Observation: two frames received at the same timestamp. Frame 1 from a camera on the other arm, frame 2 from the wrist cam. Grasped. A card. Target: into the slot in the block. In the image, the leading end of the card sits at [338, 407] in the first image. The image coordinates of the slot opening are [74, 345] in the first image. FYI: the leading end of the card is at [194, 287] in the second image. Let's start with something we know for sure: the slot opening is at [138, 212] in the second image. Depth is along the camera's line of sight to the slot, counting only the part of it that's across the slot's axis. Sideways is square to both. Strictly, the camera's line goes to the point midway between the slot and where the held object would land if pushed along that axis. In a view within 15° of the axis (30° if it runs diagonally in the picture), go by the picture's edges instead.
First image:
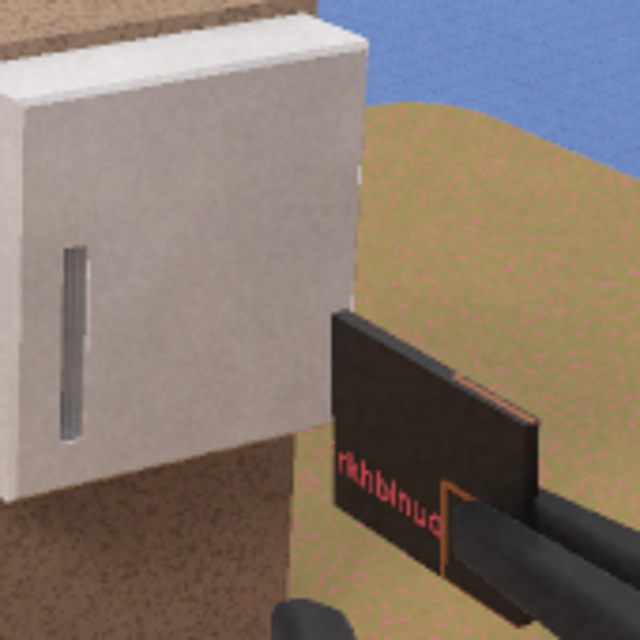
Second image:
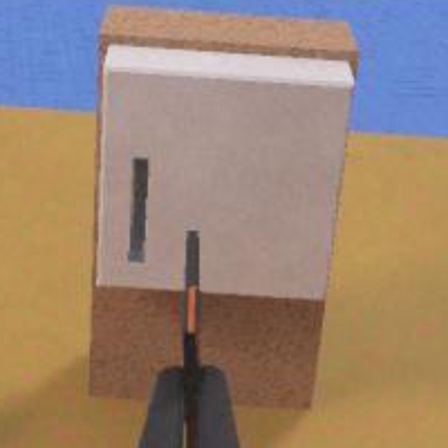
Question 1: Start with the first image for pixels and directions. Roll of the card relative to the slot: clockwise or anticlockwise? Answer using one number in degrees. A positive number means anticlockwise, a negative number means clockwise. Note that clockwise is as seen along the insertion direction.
5
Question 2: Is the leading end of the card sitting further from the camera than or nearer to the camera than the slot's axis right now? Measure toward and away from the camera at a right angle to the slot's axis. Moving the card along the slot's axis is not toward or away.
further
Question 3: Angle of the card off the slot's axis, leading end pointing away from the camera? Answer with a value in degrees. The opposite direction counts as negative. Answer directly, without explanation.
-1
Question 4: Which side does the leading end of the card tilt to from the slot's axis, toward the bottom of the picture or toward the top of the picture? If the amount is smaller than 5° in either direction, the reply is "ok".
ok
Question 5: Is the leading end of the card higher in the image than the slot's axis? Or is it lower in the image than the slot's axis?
higher
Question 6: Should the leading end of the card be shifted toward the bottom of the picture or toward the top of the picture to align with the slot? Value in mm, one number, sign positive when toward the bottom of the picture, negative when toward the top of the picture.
10
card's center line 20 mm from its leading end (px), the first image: [454, 479]
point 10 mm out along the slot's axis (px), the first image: [119, 374]
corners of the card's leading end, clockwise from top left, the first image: [330, 312], [346, 308], [346, 498], [331, 503]
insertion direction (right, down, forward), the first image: [-0.46, -0.29, 0.84]
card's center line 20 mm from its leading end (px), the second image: [192, 350]
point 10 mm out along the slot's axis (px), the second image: [135, 234]
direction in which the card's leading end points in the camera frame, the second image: [0.00, -0.45, 0.89]
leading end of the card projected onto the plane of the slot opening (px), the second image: [197, 202]
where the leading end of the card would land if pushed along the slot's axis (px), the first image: [161, 302]
